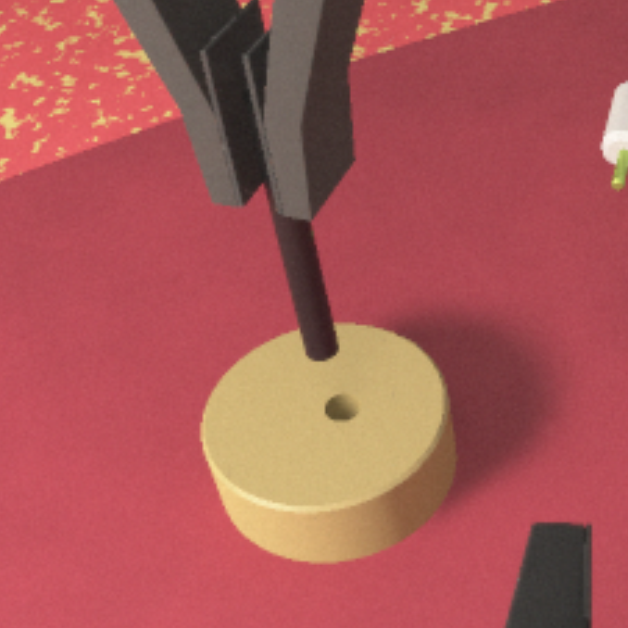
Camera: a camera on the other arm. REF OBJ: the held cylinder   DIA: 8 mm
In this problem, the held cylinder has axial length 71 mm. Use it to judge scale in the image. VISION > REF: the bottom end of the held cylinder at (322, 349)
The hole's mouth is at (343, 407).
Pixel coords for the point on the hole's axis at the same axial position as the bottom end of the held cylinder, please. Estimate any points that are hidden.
(318, 304)
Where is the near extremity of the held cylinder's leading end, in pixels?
(324, 360)
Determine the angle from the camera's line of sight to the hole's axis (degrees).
43.4°
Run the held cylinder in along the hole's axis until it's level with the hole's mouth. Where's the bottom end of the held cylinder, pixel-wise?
(347, 451)
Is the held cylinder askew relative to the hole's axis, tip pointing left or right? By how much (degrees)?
Right, 0.1°
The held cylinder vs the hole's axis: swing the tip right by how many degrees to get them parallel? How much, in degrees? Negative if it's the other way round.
-0.1
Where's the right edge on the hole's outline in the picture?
(361, 402)
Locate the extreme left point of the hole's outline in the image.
(324, 411)
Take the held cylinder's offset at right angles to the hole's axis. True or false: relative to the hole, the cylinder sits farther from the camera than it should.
False
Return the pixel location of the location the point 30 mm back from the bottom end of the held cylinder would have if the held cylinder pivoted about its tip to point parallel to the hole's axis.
(299, 251)
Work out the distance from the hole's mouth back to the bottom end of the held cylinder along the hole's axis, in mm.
36.8 mm
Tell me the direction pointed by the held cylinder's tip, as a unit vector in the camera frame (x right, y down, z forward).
[0.04, 0.70, 0.71]
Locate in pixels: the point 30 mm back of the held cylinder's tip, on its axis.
(298, 251)
